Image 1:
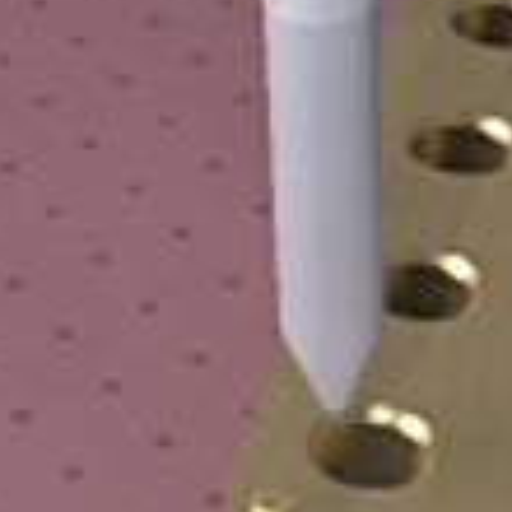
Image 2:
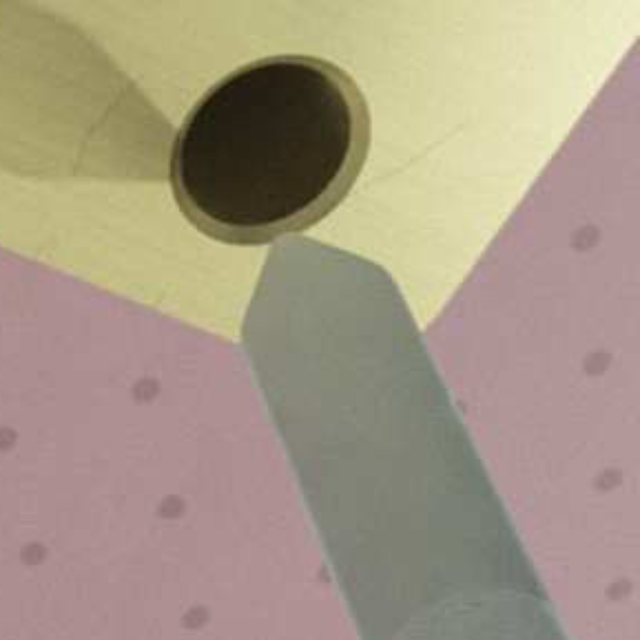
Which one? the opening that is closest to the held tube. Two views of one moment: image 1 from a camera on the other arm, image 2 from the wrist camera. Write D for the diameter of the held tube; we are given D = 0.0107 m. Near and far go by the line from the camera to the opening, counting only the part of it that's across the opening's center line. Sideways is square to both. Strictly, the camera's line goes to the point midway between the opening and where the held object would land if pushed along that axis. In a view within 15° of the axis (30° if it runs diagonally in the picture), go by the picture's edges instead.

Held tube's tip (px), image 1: (335, 404)
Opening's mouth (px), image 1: (371, 447)
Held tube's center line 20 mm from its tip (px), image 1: (329, 235)
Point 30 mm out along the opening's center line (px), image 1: (394, 204)
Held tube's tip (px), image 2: (288, 248)
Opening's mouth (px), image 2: (270, 152)
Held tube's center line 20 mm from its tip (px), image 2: (360, 412)
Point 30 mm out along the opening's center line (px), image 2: (426, 356)
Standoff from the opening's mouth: 0.62 cm
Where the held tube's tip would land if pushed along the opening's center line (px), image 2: (259, 209)
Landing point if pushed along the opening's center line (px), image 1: (331, 451)

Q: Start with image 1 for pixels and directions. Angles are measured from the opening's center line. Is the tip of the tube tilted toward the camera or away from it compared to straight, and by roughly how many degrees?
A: Toward the camera, 3°

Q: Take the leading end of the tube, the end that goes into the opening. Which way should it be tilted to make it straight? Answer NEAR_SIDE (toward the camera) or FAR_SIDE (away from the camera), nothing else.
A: FAR_SIDE

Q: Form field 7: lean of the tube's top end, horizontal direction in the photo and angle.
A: Left, 6°

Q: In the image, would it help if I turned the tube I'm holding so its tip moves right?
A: No

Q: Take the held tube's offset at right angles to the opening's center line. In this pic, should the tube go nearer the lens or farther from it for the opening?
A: Farther

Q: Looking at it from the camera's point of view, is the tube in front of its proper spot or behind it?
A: front

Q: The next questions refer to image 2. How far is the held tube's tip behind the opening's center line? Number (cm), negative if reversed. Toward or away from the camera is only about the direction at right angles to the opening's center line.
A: 0.33

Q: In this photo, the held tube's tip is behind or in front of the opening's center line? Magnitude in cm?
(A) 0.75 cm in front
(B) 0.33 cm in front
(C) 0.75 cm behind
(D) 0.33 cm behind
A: D
